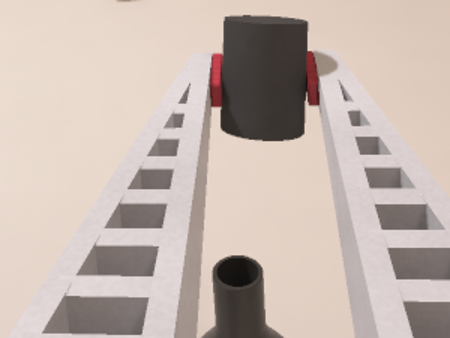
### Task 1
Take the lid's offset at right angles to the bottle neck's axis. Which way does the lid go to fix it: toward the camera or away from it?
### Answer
Away from the camera, 3.6 mm.
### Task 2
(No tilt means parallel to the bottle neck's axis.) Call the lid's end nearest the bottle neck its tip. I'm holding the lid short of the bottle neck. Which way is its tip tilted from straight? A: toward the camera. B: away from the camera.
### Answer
A
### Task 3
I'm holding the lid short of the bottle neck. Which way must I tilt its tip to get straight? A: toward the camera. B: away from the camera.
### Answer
B
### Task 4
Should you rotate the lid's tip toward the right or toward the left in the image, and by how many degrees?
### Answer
Toward the right, 5°
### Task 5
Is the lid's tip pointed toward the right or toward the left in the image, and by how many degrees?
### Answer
Toward the left, 5°
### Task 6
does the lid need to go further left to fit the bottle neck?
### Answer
yes
